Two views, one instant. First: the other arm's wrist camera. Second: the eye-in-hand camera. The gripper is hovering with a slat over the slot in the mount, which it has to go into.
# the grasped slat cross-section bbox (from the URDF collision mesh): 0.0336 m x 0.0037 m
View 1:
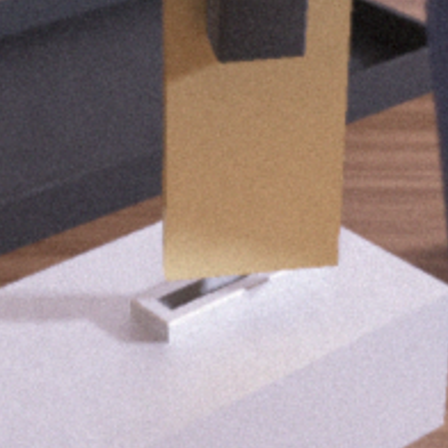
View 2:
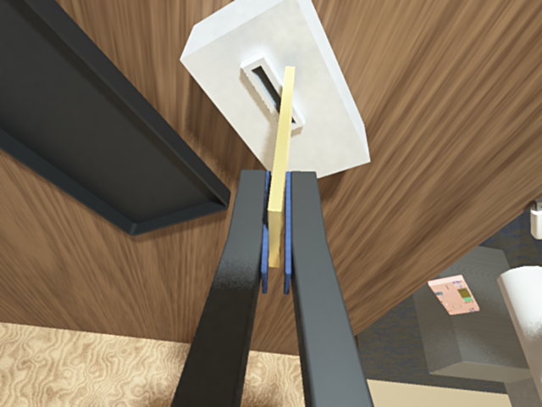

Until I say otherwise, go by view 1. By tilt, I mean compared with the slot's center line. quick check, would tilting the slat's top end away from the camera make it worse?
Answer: yes
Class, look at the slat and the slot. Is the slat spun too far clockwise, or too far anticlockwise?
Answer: clockwise
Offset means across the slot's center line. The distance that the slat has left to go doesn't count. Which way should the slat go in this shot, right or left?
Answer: It should go left.
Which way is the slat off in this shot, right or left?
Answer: It's off to the right.
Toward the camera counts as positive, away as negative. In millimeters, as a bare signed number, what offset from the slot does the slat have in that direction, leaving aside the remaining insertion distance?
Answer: 5.7
